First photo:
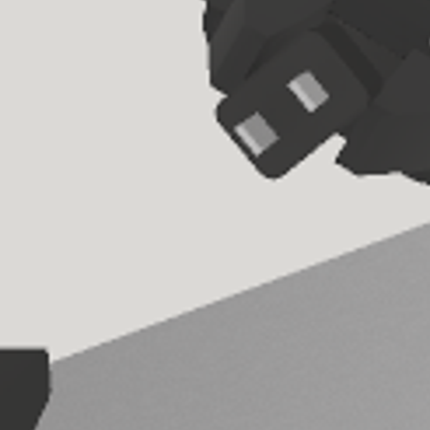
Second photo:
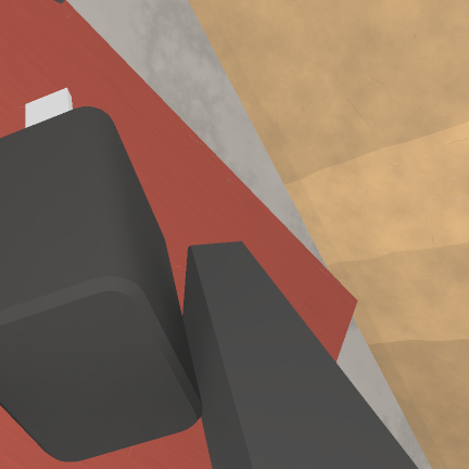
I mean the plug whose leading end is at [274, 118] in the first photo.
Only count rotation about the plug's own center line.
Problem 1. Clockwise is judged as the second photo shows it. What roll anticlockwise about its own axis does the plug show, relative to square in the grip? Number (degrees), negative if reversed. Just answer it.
20
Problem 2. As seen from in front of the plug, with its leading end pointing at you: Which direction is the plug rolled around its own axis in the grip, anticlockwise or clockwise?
Clockwise
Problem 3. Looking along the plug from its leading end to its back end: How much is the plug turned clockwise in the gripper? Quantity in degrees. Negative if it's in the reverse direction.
20
